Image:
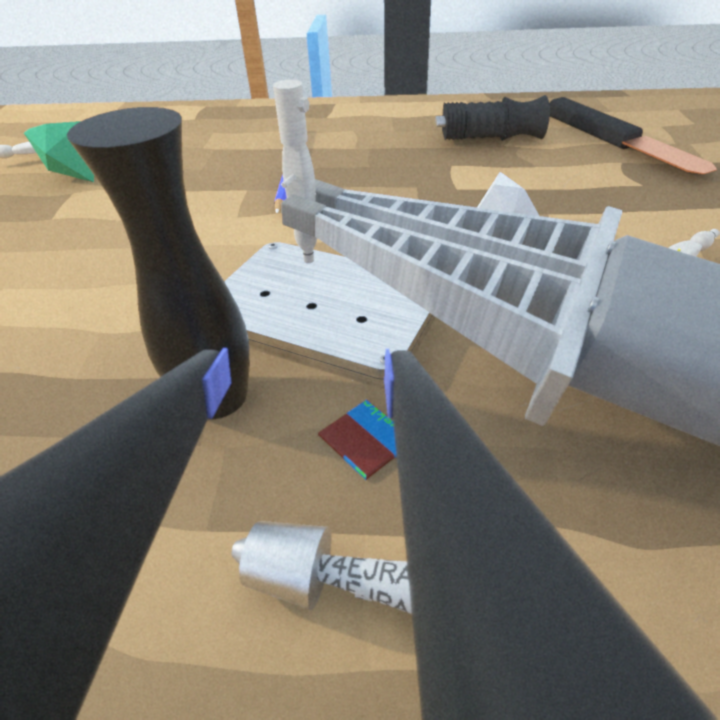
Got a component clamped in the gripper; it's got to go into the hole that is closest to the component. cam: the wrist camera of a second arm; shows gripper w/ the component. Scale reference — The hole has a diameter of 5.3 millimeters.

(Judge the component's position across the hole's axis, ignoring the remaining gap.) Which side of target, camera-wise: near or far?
Near.
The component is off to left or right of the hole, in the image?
Right
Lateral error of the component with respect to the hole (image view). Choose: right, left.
Right
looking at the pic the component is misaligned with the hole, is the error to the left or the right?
to the right
